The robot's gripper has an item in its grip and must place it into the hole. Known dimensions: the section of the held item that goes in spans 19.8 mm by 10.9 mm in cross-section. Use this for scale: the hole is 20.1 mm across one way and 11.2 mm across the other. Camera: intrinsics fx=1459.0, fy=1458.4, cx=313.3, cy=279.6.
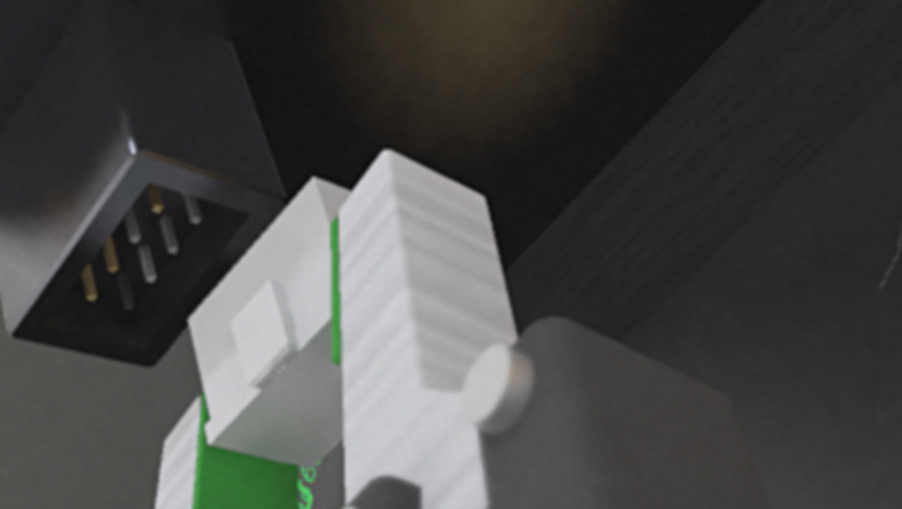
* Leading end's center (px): [296, 265]
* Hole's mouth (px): [146, 270]
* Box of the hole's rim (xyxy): [43, 181, 251, 349]
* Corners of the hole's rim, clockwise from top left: [148, 181], [251, 213], [143, 349], [43, 326]
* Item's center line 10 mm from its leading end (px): [321, 348]
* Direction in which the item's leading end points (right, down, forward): [-0.23, -0.73, 0.64]
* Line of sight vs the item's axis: 49°
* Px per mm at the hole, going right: 10.7
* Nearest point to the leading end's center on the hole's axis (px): [157, 315]
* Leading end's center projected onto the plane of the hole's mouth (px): [281, 221]
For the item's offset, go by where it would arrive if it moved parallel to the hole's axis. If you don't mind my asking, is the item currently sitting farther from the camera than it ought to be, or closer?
closer
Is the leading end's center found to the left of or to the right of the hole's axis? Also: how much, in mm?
13.5 mm right
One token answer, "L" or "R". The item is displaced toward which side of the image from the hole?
R
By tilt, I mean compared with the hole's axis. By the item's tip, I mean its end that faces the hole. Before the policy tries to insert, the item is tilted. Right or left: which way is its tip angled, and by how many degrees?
Right, 2 degrees
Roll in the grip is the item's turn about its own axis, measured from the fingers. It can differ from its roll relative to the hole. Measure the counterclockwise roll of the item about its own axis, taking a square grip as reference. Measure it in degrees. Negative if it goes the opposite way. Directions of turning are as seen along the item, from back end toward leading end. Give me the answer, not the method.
-5
